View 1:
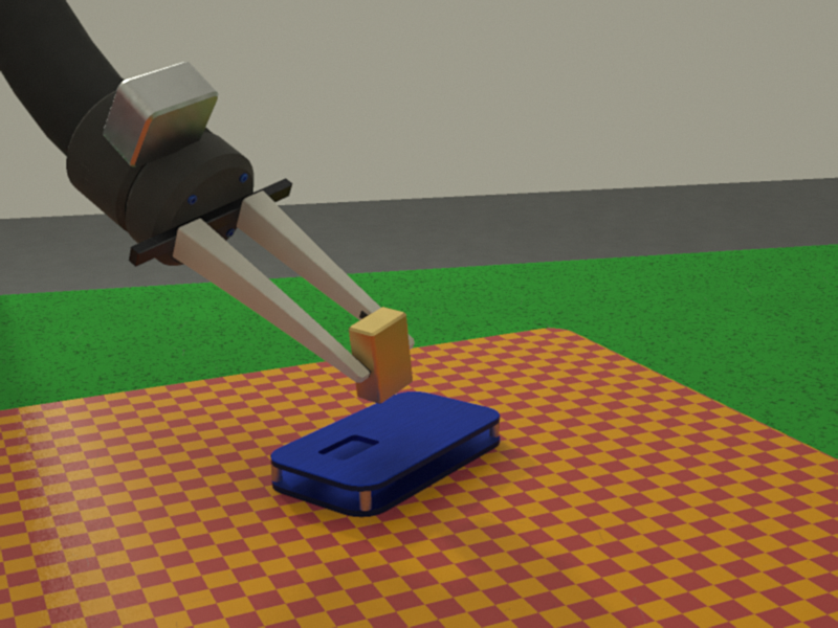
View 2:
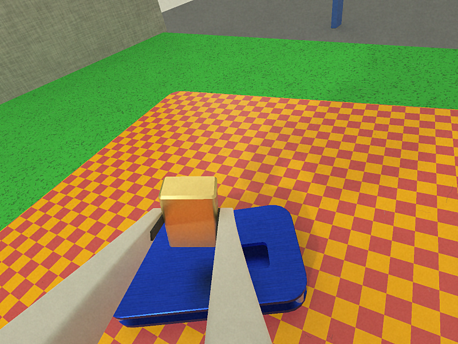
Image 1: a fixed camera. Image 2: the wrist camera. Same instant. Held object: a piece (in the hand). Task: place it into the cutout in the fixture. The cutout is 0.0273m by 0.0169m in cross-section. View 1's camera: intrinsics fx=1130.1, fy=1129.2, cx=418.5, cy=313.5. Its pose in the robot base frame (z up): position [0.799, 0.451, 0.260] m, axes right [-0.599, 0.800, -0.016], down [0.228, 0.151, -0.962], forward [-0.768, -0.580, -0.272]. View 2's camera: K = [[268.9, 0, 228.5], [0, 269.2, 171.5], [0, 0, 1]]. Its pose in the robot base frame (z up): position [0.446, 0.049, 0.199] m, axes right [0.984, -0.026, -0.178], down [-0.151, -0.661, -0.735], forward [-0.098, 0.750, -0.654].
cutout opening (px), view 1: (348,447)
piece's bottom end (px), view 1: (385,389)
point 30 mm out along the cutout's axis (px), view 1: (346,385)
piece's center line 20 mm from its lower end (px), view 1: (381,352)
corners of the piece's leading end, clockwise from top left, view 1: (358,397), (390,376), (411,382), (380,404)
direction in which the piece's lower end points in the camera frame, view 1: [0.09, 0.90, 0.43]
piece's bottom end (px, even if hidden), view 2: (195,236)
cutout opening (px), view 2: (244,256)
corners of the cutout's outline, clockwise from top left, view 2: (221,247), (266,241), (270,267), (221,273)
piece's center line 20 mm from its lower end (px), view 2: (191,210)
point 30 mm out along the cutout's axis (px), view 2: (236,225)
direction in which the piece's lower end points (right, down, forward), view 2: [0.00, 0.78, 0.63]
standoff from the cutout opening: 21.4 mm
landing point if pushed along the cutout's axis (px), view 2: (204,257)
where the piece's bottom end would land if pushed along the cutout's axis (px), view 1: (386,432)
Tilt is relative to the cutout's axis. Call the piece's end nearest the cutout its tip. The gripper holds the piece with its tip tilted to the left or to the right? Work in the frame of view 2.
The tip is tilted to the left.
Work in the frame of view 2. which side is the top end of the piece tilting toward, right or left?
right
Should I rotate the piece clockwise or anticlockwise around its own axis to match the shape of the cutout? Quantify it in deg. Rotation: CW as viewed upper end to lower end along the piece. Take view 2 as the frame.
1° anticlockwise
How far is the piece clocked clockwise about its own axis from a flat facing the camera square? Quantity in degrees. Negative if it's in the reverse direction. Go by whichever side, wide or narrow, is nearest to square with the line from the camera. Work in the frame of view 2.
+11
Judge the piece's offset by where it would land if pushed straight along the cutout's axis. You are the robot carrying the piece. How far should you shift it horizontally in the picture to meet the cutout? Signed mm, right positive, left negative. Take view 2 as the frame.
+22.1 mm
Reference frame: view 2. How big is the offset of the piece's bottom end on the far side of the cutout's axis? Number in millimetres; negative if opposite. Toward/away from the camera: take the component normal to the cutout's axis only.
+9.8
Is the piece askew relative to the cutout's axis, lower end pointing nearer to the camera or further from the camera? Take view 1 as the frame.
further
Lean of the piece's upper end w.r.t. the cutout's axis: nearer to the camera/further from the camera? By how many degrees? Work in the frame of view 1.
9° nearer
